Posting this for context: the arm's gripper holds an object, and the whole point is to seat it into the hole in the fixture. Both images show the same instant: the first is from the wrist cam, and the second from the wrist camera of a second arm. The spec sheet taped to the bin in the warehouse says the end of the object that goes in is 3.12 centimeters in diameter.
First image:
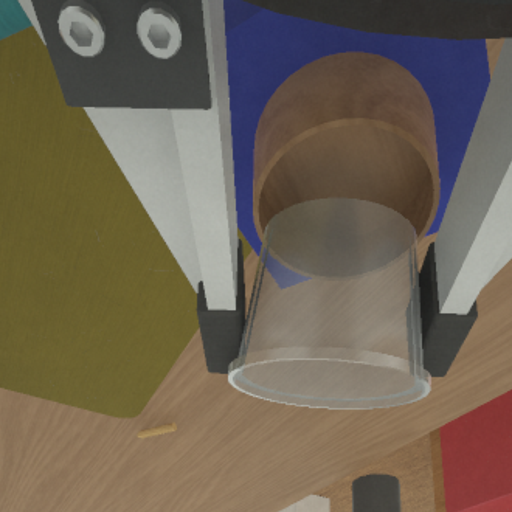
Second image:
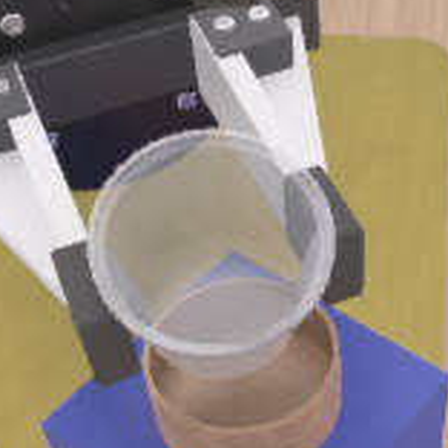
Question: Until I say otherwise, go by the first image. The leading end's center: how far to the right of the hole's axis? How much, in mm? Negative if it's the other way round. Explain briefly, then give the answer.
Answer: Leading end at (339, 242), hole at (344, 212)
Gap along the axis ≈ 11.7 mm
Pushed straight in, it lands at (338, 197)
Its miss has a component of 6.1 px left
Scale that way ≈ 4.7 px/mm
Offset = 6.1 / 4.7 = 1.3 mm
Final answer: -1.3
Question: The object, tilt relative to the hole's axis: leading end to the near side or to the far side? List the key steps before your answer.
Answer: If it were straight, the object would be seen about 45° from end-on
It's seen about 64° from end-on
Its back end leans 64 - 45 = 19° to the far side, so its leading end points to the near side
Final answer: near side
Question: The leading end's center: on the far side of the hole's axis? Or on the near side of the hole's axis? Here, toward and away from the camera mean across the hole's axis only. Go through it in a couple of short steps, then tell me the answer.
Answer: The first image: leading end at (339, 242), hole at (344, 212)
The second image: leading end at (219, 303), hole at (241, 350)
Let g be the gap along the axis, d the offset away from the first image's camera, and s the offset to the right in the first image
s ≈ -1.3 mm
In the first image it looks 5.1 mm out along the axis: 0.69 g + 0.73 d = 5.1
In the second image it looks 9.8 mm out along the axis: 0.62 g - 0.72 d + 0.31 s = 9.8
Solving: g = 11.7 mm, d = -4.1 mm
Final answer: near side
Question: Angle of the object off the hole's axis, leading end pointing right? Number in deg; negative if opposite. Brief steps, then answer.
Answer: Leading end at (339, 242)
20 mm back along its center line: (331, 340)
If it were straight, that would be at (341, 325)
The difference has a component of 11.1 px left
At about 4.96 px/mm, that's 11.1 / 4.96 = 2.2 mm
Its back end leans asin(2.2 / 20) = 6° that way, so its leading end points right
Final answer: 6
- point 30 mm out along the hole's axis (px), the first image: (348, 330)
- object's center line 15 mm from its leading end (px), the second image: (216, 272)
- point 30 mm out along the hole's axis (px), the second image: (226, 248)
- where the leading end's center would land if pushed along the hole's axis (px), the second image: (225, 340)
